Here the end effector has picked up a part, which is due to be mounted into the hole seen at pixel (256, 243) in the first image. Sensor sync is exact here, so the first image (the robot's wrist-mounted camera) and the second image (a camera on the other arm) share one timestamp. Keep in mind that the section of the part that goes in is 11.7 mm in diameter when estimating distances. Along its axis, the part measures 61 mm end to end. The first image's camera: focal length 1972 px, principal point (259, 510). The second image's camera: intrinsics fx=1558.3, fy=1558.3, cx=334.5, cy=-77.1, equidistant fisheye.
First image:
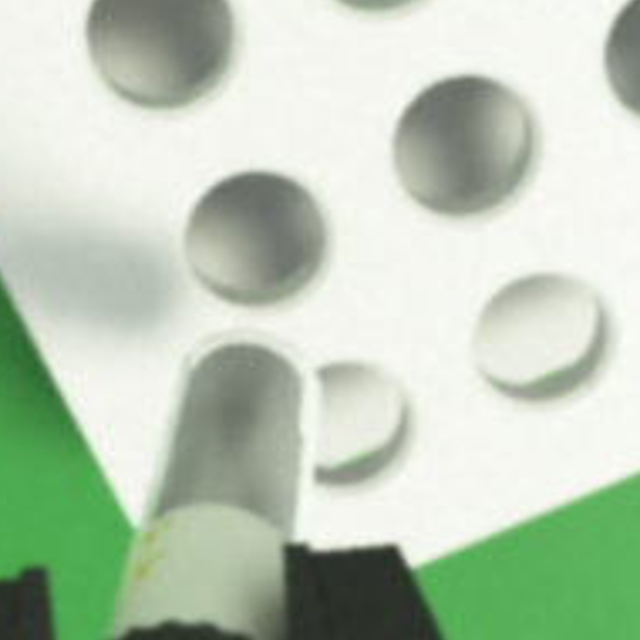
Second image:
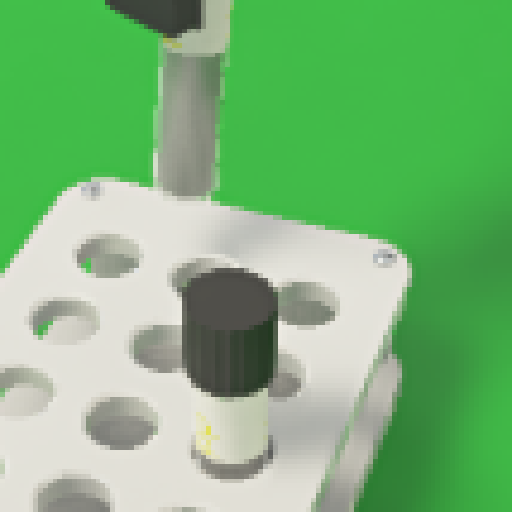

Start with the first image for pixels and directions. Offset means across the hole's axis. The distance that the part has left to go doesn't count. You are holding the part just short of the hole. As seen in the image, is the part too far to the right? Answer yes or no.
No

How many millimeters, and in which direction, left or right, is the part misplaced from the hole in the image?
3.5 mm, left

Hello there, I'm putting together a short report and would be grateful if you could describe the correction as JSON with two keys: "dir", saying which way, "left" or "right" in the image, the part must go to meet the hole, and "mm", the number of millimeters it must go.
{"dir": "right", "mm": 3.5}

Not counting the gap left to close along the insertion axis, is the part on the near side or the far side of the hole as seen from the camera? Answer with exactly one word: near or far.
far

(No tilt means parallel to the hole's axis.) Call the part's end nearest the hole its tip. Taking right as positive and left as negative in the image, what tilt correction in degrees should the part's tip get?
-9°

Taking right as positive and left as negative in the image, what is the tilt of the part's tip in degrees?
9°
